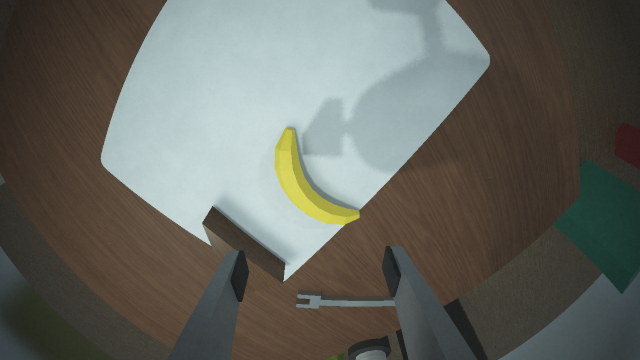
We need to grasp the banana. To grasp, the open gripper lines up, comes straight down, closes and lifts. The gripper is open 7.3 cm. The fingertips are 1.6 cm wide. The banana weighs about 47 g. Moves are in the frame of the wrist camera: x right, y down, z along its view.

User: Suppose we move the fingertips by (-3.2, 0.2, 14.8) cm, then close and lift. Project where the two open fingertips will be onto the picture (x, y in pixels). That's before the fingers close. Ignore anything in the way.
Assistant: (256, 220) and (321, 218)

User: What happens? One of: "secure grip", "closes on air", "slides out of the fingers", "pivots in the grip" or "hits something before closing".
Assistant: hits something before closing
